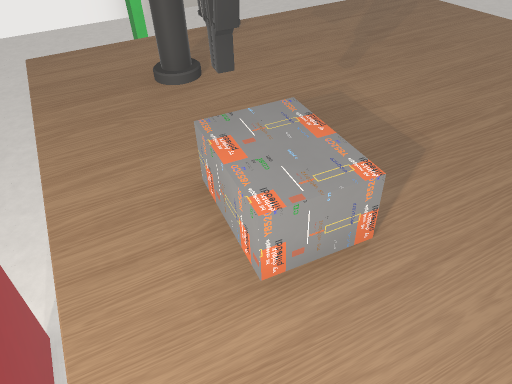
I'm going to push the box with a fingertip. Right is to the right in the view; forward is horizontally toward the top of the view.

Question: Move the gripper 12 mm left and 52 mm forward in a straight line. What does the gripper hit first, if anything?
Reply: Nothing
